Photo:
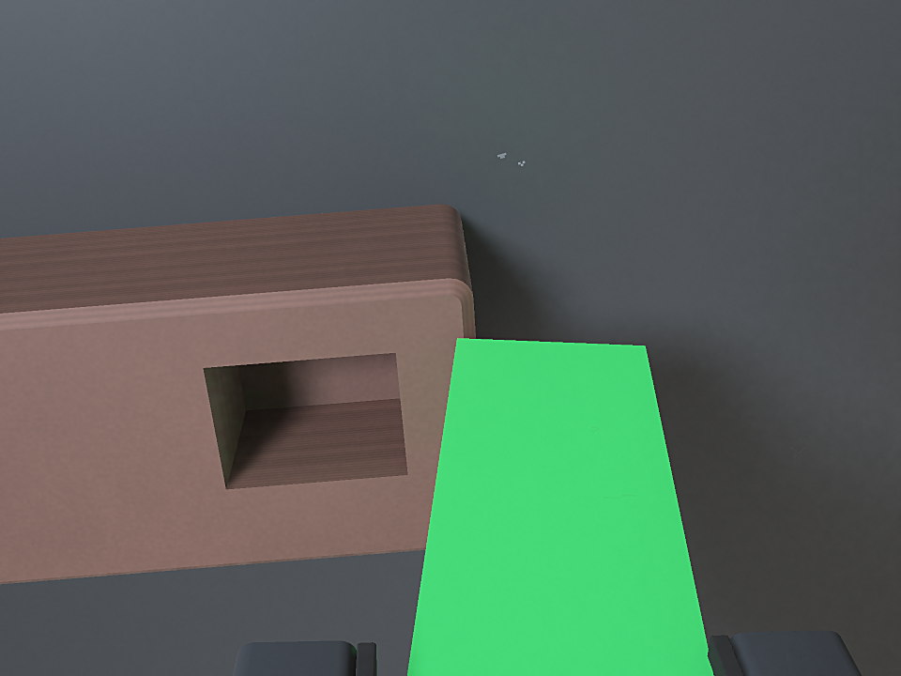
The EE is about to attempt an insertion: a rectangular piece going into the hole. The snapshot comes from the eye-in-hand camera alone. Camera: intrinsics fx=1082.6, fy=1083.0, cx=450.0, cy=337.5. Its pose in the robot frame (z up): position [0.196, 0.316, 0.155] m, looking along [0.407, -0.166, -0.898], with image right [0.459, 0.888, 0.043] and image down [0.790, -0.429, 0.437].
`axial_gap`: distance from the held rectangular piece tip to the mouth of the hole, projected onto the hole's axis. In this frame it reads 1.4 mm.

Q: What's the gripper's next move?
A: Swing the rectangular piece's tail end 6 degrees right, pivoting on its tip. Twist it 4 degrees counterclockwise, as seen from its tail end. Shift the rectangular piece 31.4 mm left and 2.7 mm to the far side. Then push it straight in.

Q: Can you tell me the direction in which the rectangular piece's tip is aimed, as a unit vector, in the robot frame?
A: [0.05, 0.10, -0.99]

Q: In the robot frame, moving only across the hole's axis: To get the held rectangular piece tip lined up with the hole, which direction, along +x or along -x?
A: -x

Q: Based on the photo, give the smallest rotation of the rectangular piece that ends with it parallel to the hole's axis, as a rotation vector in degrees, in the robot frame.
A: [-6, 3, 0]

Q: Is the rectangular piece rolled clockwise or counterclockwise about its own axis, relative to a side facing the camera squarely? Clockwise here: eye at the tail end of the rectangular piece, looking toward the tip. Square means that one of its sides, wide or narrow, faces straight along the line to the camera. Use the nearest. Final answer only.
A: clockwise

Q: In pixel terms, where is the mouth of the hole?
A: [308, 423]

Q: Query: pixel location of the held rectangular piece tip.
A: [547, 398]

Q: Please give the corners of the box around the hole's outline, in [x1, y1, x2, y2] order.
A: [203, 352, 407, 489]

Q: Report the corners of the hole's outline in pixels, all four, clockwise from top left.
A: [203, 367], [395, 352], [407, 475], [225, 489]

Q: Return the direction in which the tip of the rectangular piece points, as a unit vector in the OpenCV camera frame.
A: [0.07, -0.44, 0.90]

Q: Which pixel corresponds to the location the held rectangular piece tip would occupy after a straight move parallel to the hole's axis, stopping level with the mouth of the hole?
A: [545, 393]
